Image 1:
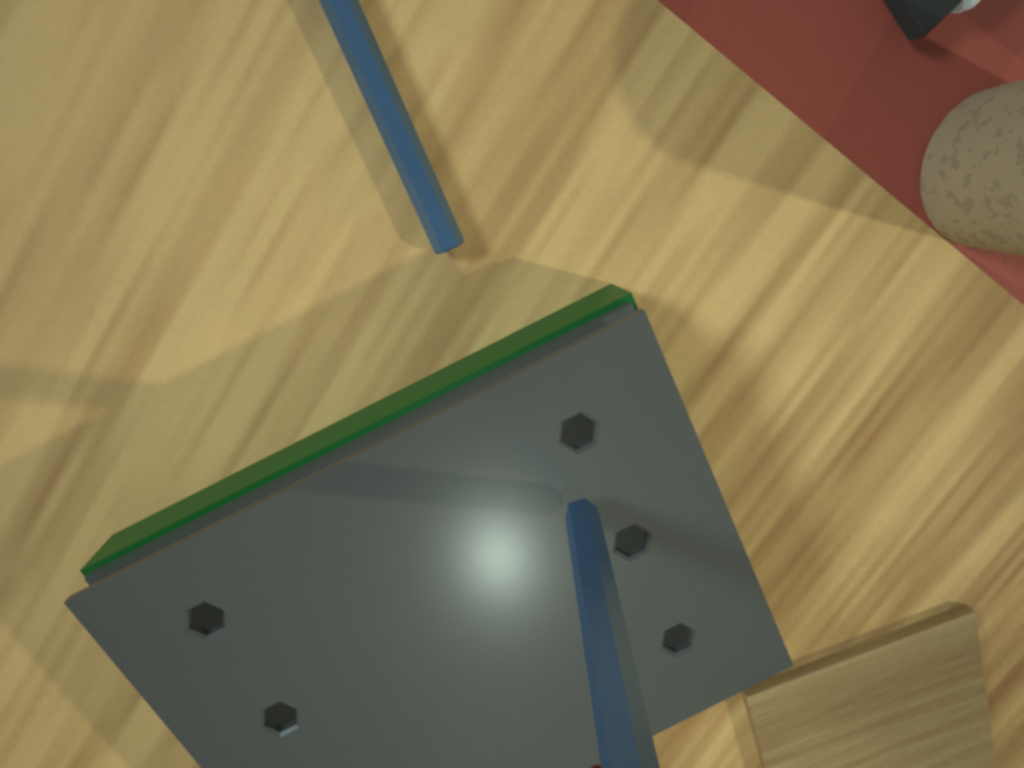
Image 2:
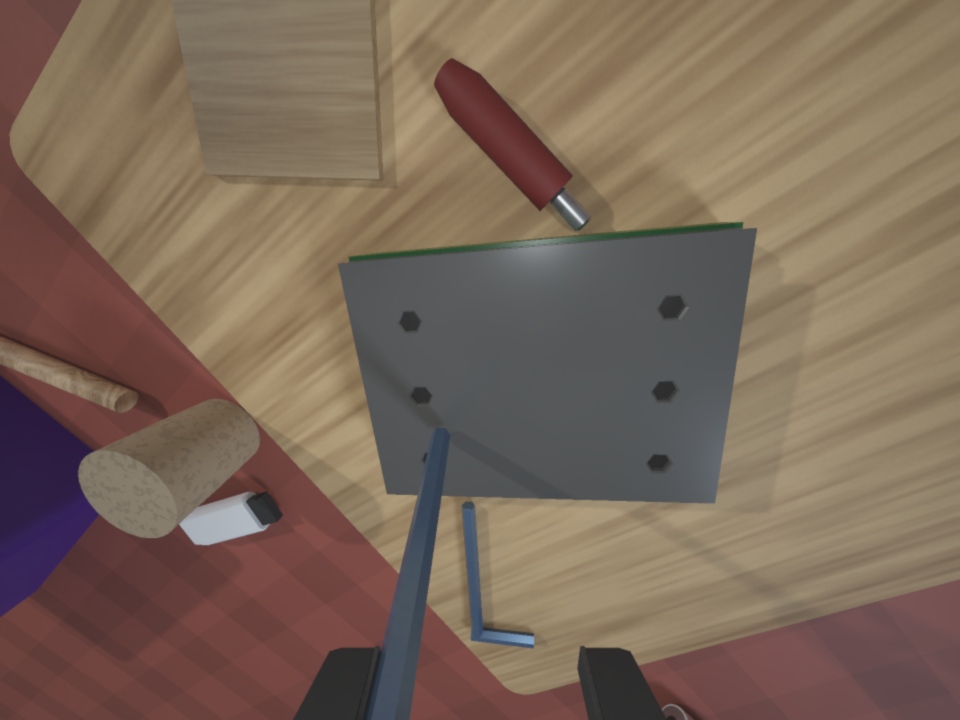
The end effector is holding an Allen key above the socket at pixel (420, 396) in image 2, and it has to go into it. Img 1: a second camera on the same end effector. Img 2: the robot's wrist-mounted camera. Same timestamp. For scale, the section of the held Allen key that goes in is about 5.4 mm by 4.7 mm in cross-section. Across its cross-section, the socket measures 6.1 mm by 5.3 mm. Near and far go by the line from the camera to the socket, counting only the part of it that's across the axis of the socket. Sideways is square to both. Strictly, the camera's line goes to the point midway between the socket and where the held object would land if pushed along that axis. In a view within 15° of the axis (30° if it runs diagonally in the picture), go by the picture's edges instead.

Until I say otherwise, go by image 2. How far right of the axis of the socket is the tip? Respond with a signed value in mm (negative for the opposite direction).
10

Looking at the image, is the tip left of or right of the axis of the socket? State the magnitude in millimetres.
10 mm right

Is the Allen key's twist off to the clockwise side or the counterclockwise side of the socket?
clockwise

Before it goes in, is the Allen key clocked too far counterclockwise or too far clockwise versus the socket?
clockwise

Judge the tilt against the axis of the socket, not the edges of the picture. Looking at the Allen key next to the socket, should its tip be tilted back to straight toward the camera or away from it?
Its tip should be tilted back toward the camera.

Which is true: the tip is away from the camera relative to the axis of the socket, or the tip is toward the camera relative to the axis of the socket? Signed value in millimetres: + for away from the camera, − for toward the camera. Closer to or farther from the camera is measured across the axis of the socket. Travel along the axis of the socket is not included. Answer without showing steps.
6

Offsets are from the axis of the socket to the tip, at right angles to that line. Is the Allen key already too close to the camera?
No

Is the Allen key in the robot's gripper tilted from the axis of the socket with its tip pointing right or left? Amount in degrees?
7° left
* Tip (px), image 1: (581, 511)
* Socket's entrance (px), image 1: (632, 542)
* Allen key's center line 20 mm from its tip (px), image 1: (596, 591)
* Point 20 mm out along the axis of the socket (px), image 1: (676, 614)
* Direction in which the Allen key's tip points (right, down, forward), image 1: [0.00, -0.33, 0.94]
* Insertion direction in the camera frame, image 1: [-0.13, -0.27, 0.95]
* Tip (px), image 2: (441, 434)
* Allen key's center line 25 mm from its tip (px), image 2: (430, 493)
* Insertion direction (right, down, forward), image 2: [0.15, -0.34, 0.93]
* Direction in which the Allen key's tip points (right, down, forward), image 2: [0.00, -0.33, 0.94]
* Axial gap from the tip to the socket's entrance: 3 mm
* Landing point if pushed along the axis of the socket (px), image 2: (443, 429)
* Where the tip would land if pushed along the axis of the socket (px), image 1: (577, 504)

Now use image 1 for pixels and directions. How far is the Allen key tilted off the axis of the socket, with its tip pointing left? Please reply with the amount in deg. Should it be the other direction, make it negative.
-8

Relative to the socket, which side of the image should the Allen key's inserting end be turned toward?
Left
